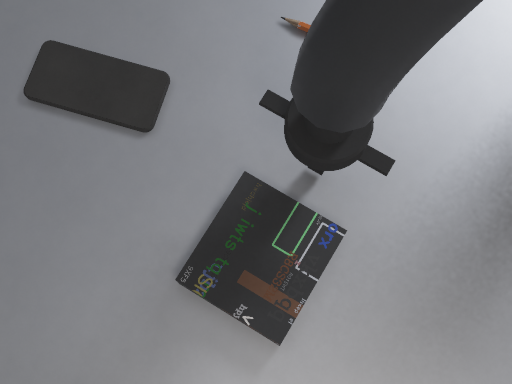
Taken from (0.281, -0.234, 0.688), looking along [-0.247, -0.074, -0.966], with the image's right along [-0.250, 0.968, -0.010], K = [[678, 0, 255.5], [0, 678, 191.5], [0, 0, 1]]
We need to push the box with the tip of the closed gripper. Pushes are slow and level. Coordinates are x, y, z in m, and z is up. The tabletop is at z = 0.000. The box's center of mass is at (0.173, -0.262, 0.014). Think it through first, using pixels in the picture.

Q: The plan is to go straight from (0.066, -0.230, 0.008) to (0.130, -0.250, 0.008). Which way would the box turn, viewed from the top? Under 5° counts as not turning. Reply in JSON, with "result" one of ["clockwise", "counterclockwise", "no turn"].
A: Center of mass: (261, 257)
Path: (316, 167) to (284, 221)
The line of the push goes through the center of mass.
That leaves almost no lever to turn it.
Answer: {"result": "no turn"}
